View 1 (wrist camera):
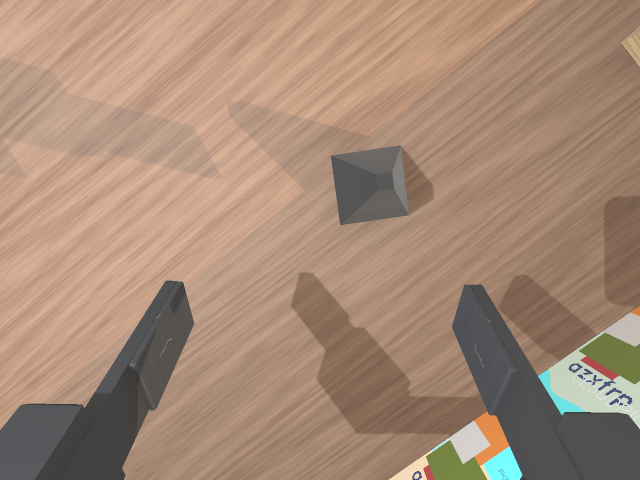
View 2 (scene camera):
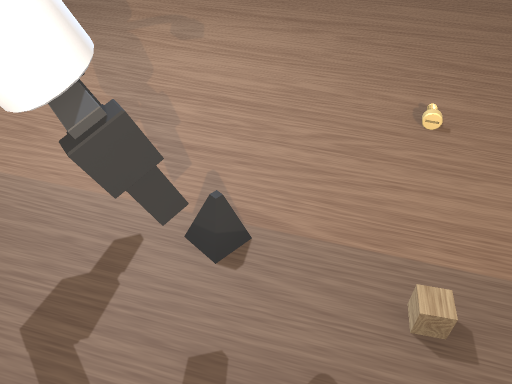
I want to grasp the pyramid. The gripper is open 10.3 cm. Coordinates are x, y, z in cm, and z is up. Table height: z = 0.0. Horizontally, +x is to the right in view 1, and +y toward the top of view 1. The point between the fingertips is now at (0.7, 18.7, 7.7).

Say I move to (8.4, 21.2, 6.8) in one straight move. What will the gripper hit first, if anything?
Nothing
